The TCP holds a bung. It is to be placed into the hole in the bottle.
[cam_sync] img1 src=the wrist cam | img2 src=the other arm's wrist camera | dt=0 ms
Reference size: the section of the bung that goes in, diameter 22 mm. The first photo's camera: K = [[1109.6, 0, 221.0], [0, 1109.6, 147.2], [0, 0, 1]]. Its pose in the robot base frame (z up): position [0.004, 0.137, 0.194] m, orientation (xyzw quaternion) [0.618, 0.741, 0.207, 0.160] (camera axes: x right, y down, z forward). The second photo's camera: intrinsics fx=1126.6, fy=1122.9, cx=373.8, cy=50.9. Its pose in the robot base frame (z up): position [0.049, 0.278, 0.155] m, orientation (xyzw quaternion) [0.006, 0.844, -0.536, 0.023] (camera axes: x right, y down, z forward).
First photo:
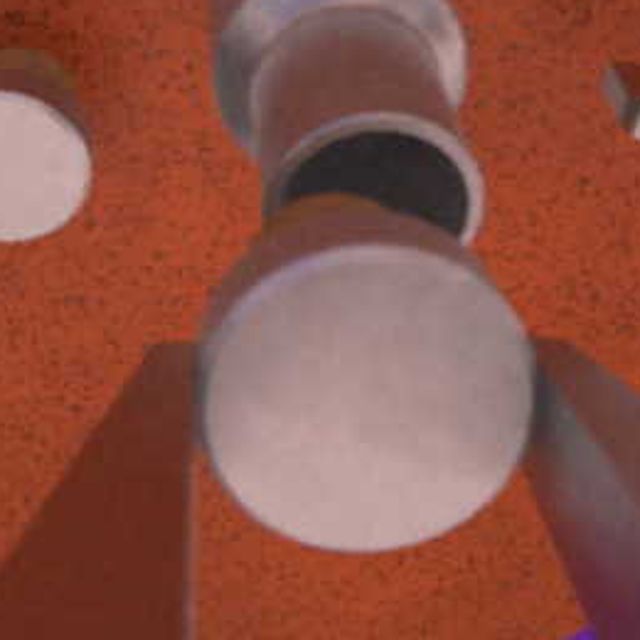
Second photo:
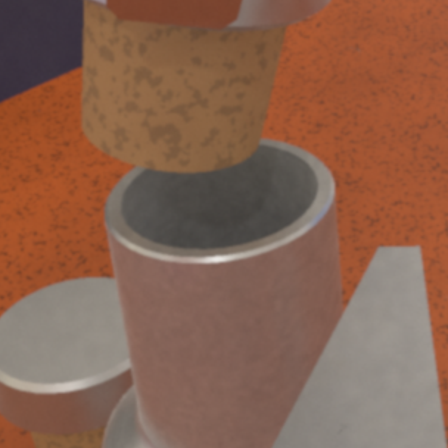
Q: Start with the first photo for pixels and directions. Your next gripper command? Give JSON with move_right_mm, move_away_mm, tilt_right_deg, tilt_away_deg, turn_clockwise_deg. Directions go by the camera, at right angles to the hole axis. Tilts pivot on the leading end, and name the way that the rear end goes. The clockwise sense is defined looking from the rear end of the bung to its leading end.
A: {"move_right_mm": 6.2, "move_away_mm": -3.3, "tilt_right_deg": -3, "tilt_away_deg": 13, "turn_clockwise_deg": 0}
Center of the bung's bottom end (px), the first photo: (332, 277)
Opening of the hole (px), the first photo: (374, 213)
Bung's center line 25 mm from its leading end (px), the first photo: (361, 386)
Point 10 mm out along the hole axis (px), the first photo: (386, 264)
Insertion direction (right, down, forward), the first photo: [-0.02, -0.50, 0.86]
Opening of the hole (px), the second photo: (220, 192)
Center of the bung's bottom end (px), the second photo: (172, 127)
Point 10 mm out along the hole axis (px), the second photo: (210, 114)
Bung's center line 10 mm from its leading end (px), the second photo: (182, 48)
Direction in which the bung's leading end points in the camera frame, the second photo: [-0.18, 0.91, 0.38]
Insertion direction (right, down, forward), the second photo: [0.05, 0.90, 0.42]
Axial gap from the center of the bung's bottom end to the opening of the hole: 6 mm
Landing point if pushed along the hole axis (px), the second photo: (178, 173)
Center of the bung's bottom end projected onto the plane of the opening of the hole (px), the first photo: (326, 246)
